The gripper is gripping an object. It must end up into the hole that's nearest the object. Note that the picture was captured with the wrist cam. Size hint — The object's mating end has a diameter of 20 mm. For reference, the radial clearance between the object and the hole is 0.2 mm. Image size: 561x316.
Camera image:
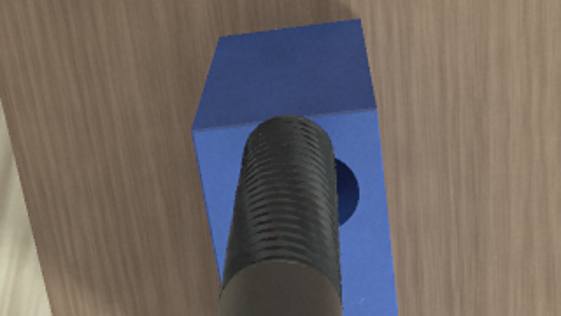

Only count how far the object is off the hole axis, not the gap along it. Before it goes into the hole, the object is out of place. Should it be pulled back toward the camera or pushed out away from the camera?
Pushed out
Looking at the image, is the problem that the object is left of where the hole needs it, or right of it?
It's left of it.
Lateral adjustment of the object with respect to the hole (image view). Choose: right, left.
Right
